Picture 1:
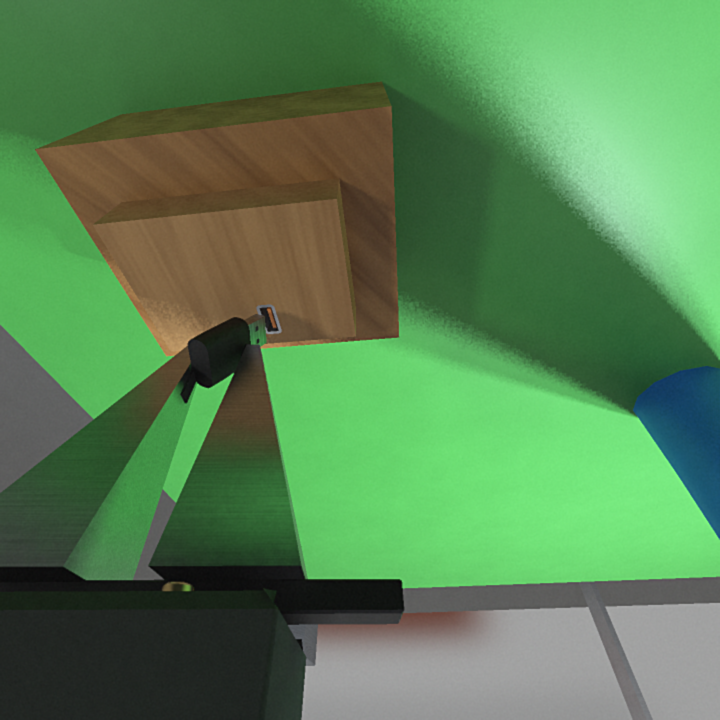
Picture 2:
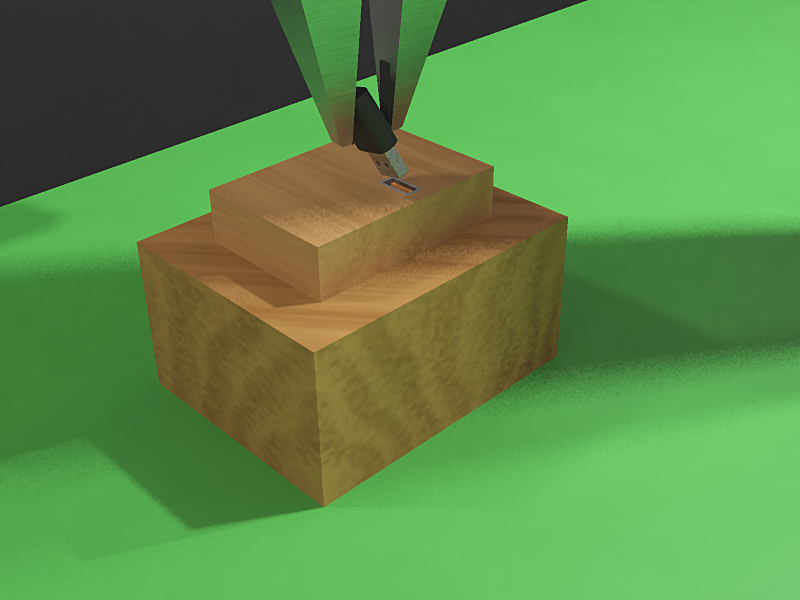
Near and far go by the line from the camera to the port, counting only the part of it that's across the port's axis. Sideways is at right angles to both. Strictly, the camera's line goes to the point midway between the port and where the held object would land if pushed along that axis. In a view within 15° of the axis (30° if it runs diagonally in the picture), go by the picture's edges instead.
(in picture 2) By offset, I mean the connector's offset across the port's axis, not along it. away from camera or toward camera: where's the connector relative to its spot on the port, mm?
toward camera, 1.6 mm
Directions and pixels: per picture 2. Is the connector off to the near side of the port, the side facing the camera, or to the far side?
near
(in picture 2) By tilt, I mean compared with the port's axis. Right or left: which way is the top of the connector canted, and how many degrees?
Left, 27.4 degrees
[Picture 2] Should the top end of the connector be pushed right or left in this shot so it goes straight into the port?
Right.
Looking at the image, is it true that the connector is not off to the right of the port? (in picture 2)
Yes
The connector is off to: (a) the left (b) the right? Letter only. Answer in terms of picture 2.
a
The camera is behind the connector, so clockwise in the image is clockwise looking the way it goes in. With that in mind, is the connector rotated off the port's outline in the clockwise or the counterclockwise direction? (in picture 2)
It's rotated off in the clockwise direction.
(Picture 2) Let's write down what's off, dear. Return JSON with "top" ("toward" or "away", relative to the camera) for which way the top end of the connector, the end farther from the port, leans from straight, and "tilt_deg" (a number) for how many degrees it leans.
{"top": "toward", "tilt_deg": 2.6}
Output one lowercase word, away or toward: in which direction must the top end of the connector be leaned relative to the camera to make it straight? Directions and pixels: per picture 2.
away
